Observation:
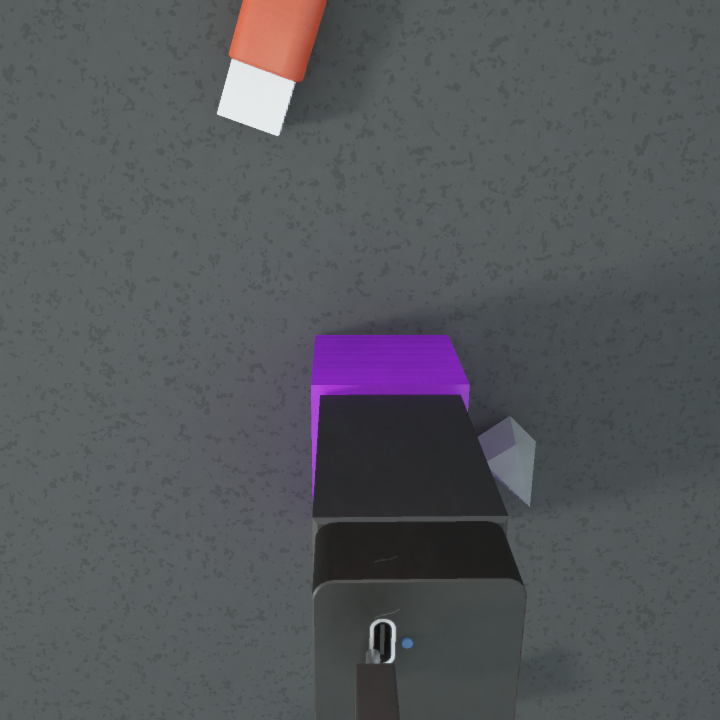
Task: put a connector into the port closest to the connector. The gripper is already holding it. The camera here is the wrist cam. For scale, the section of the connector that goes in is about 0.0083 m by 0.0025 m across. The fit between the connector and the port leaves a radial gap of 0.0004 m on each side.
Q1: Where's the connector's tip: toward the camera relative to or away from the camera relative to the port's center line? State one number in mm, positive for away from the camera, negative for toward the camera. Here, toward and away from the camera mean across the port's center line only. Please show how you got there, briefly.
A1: Tip at [372, 666], port at [382, 642]
Gap along the axis ≈ 1.2 mm
Pushed straight in, it lands at [372, 661]
Its miss has a component of 18.2 px away from the camera
Scale that way ≈ 4.47 px/mm
Offset = 18.2 / 4.47 = 4.1 mm
Answer: 4.1

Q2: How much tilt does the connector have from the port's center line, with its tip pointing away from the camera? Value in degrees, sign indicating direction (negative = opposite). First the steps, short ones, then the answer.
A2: If it were straight, the connector would be seen about 42° from end-on
It's seen about 43° from end-on
Its rear end leans 43 - 42 = 1° away from the camera, so its tip points toward the camera
Answer: -1
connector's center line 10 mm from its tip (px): [375, 710]
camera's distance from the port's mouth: 14.3 cm
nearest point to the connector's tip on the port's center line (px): [382, 647]
